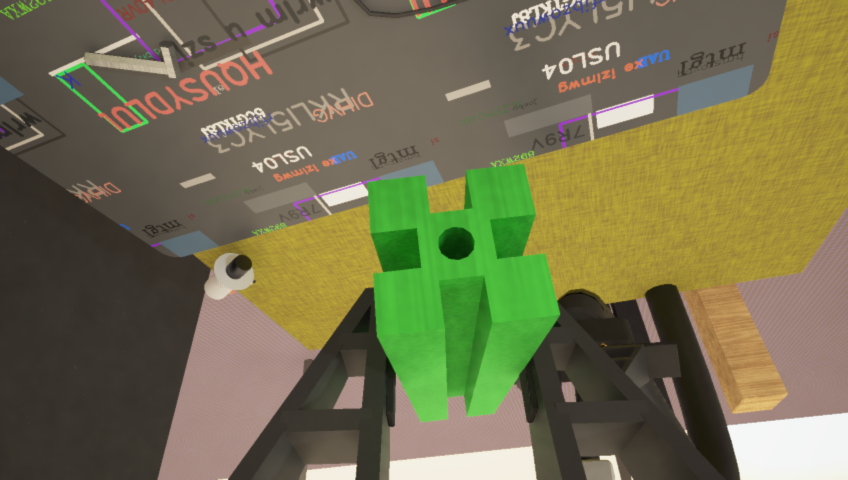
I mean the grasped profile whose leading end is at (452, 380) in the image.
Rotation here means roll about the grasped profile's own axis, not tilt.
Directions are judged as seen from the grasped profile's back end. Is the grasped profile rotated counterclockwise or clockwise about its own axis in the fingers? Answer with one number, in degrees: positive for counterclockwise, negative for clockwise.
5
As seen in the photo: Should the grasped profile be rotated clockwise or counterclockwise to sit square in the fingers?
Clockwise
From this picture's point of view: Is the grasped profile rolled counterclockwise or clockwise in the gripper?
Counterclockwise
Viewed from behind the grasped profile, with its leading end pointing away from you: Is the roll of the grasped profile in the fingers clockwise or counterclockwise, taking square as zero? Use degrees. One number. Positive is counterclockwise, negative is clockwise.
5
